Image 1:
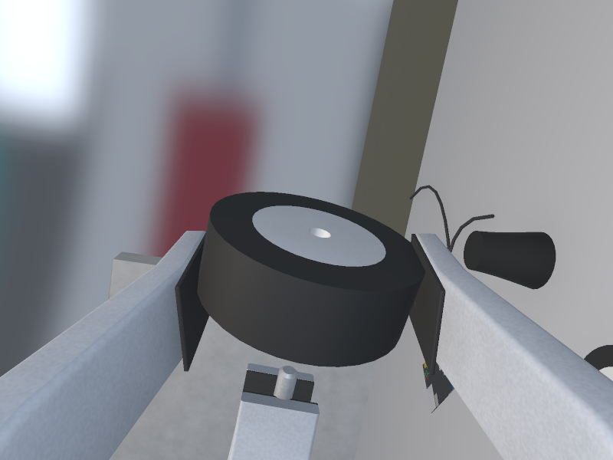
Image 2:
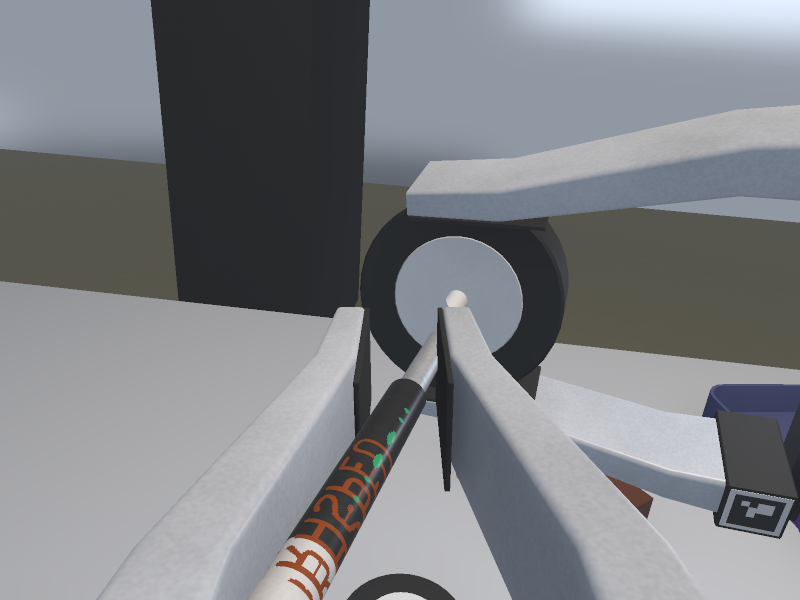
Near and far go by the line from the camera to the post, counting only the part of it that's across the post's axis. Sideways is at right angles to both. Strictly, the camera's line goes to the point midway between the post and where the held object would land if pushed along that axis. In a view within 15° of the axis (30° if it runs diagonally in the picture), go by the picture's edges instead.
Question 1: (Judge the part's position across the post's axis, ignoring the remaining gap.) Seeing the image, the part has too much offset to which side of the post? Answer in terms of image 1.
The left

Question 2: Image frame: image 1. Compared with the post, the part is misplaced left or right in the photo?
Left

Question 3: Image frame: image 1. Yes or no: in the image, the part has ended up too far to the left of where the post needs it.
Yes

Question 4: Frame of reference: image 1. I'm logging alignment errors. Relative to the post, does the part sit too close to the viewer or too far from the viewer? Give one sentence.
It sits too far from the viewer.

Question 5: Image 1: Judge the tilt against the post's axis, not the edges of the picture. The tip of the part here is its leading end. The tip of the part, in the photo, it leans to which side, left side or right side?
left

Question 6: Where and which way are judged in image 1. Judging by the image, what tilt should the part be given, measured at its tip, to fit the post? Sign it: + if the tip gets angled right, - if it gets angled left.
2°
